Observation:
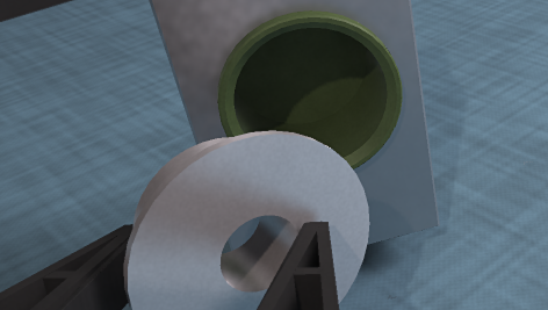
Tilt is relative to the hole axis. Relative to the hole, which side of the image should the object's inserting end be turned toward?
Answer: Right
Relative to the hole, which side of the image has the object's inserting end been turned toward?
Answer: Left
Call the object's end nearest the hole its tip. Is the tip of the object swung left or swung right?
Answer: It's swung left.
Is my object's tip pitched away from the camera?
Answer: Yes.
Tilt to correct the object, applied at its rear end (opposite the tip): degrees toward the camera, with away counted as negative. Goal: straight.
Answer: -3°
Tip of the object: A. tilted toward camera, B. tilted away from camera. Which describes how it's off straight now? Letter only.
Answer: B
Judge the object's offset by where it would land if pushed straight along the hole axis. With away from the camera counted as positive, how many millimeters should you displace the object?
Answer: -8 mm
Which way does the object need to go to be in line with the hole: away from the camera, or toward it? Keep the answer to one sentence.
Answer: It needs to go toward the camera.
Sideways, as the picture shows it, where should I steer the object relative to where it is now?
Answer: Further right
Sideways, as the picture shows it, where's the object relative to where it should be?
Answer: Too far left
